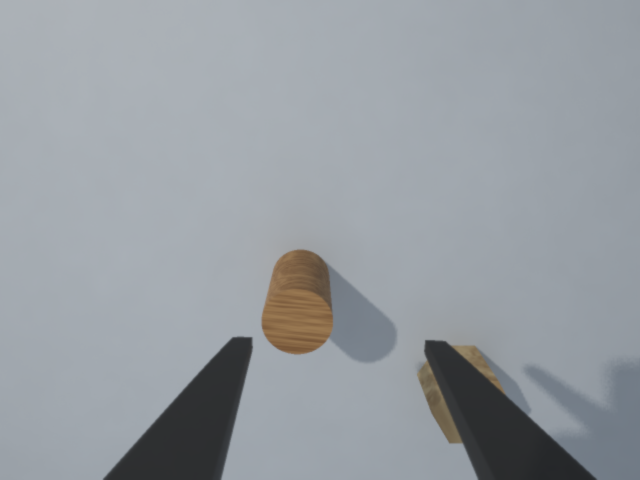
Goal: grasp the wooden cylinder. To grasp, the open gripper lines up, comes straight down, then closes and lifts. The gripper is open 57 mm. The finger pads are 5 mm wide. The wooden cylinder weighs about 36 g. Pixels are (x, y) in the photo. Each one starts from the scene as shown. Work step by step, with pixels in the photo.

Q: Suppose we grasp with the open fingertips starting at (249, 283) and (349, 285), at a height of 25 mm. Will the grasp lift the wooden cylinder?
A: Way in: clear.
The fingers overlap it by 38 mm from their tips.
Width at the pads: 34 mm
Once gripped, the pads press on it head-on.
Weight: about 36 g
Center of mass: (299, 296), 4 mm horizontally from the middle of where it's gripped
The pads can hold that.
Answer: Yes

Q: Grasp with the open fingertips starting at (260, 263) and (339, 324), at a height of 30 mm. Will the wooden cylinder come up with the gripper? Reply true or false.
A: Way in: clear.
The fingers overlap it by 32 mm from their tips.
Width at the pads: 34 mm
Once gripped, the pads press on it head-on.
Weight: about 36 g
Center of mass: (299, 296), 2 mm horizontally from the middle of where it's gripped
The pads can hold that.
Answer: true

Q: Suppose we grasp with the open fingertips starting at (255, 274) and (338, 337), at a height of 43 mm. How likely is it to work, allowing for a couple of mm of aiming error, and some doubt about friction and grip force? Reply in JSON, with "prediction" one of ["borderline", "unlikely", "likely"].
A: Way in: clear.
The fingers overlap it by 20 mm from their tips.
Width at the pads: 34 mm
Once gripped, the pads press on it head-on.
Weight: about 36 g
Center of mass: (299, 296), 1 mm horizontally from the middle of where it's gripped
The pads can hold that.
Answer: {"prediction": "likely"}

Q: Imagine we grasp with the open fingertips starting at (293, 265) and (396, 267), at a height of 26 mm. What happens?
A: Way in: a finger hits the wooden cylinder at (288, 290).
Answer: A finger hits the wooden cylinder on the way in.

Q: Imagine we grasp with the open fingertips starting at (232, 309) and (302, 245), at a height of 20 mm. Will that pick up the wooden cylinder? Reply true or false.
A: Way in: clear.
The fingers overlap it by 42 mm from their tips.
They only catch its edge, so the first finger pushes it aside.
Answer: false

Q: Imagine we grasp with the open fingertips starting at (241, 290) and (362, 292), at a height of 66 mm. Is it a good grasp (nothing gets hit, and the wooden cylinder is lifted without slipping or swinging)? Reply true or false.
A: Way in: clear.
Between the pads: nothing. They close 4 mm short of it.
Answer: false

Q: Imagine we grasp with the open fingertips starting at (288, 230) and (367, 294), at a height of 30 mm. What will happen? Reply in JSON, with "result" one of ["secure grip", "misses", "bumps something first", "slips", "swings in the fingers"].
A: Way in: clear.
Between the pads: nothing. They close 5 mm to the side of it.
Answer: {"result": "misses"}

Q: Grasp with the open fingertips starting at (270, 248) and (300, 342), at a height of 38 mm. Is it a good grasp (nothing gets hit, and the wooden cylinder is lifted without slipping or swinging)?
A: Way in: clear.
The fingers overlap it by 24 mm from their tips.
Width at the pads: 33 mm
Once gripped, the pads press on it about 10° from head-on.
Weight: about 36 g
Center of mass: (299, 296), 6 mm horizontally from the middle of where it's gripped
The pads can hold that.
Answer: Yes.
